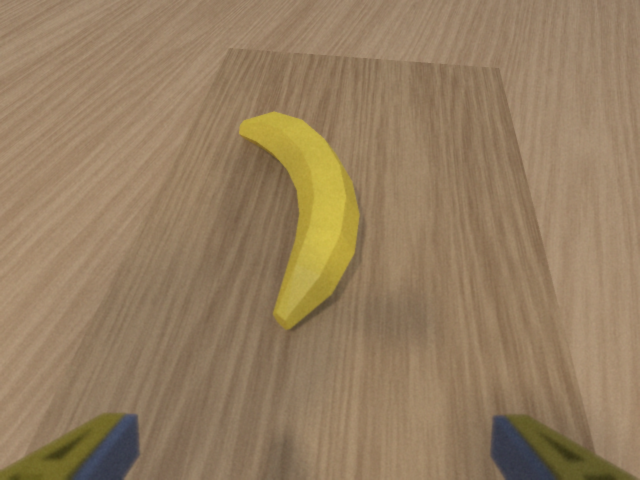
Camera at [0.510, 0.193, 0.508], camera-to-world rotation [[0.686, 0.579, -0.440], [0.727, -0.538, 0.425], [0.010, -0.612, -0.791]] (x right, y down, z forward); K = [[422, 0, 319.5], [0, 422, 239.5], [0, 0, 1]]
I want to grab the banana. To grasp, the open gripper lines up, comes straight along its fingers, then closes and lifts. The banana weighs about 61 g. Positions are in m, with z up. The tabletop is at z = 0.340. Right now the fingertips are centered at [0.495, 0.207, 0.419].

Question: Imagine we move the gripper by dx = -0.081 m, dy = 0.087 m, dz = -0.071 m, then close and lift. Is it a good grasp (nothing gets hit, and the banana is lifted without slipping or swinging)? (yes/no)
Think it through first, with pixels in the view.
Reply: Open fingertips: [264, 214] and [402, 215]
Their height above the table: 0.008 m
Way in: clear.
The fingers overlap it by 0.027 m from their tips.
Width at the pads: 0.029 m
Once gripped, the pads press on it head-on.
Weight: about 61 g
Center of mass: [308, 189]
The pads can hold that.
Answer: yes

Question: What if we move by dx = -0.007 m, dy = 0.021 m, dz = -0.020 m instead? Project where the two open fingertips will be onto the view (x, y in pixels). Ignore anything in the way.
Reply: [224, 374] and [487, 376]

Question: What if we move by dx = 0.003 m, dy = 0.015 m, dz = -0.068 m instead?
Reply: [252, 458] and [457, 458]

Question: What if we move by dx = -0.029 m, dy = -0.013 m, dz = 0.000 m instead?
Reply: [16, 373] and [340, 374]

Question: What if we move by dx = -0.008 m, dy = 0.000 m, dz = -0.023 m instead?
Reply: [154, 432] and [432, 433]

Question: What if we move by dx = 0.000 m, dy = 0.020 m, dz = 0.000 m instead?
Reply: [224, 365] and [542, 366]
